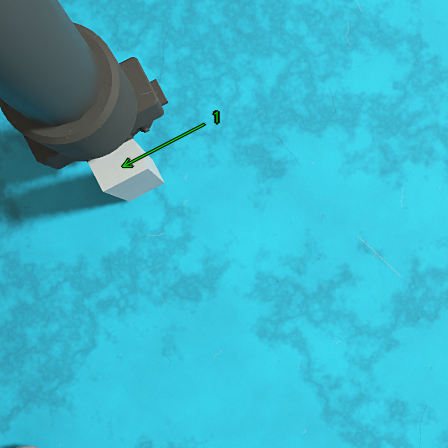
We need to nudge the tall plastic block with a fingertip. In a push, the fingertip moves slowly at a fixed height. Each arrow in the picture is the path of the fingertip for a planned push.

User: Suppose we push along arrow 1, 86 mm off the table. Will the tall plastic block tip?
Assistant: Yes
